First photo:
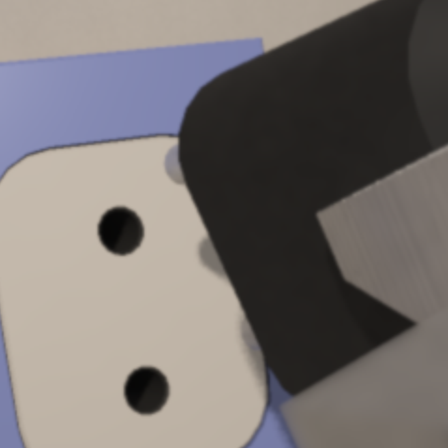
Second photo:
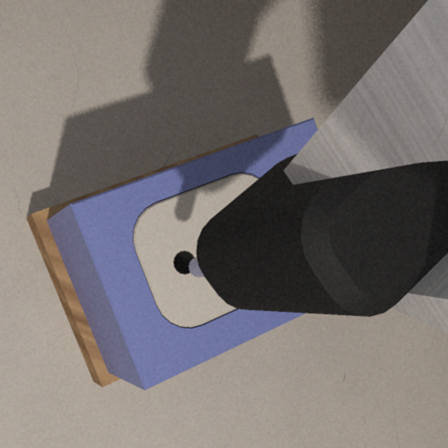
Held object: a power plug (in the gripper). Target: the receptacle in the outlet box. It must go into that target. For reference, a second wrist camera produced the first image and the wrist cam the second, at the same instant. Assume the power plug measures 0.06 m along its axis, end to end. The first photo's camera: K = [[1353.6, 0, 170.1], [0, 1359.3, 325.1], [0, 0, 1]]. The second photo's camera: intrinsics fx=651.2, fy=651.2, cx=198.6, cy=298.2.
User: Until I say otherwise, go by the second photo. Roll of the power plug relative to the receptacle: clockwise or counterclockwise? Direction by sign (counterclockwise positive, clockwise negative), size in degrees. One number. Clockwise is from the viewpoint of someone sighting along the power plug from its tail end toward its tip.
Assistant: 17.1
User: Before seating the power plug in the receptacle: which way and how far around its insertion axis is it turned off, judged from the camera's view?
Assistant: counterclockwise 17.1°
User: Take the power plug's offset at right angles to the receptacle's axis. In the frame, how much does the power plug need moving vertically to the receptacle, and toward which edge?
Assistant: 1.5 mm, toward the bottom edge
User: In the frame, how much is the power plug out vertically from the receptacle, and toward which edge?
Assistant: 1.5 mm, toward the top edge
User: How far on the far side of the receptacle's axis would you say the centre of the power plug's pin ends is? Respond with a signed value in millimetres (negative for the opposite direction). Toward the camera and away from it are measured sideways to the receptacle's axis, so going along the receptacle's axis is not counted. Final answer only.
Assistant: -5.9
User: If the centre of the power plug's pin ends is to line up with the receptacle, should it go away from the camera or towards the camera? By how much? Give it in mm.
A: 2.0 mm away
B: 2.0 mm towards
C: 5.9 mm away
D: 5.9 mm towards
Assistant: C
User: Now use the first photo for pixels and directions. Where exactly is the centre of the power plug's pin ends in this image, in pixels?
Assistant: (220, 248)
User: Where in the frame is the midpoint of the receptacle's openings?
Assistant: (133, 310)
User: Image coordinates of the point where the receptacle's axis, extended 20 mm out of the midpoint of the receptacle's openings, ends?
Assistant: (201, 305)
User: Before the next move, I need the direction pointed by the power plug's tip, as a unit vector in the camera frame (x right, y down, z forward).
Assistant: [-0.38, 0.02, 0.93]
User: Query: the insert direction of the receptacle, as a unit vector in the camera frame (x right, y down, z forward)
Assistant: [-0.38, 0.02, 0.93]
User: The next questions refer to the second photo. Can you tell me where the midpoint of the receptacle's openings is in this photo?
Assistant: (217, 248)
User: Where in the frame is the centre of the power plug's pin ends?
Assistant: (229, 240)
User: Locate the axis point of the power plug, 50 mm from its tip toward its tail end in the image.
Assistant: (368, 214)
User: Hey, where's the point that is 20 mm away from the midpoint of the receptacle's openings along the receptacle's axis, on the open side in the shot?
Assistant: (252, 243)
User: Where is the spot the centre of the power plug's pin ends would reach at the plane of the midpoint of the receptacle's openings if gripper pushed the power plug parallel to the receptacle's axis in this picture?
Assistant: (194, 246)
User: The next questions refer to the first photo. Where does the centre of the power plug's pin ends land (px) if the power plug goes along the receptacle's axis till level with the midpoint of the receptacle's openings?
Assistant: (147, 261)
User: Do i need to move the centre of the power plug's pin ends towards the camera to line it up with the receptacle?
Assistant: yes
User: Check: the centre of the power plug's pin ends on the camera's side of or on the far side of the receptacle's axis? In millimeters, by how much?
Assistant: far side, 2.5 mm
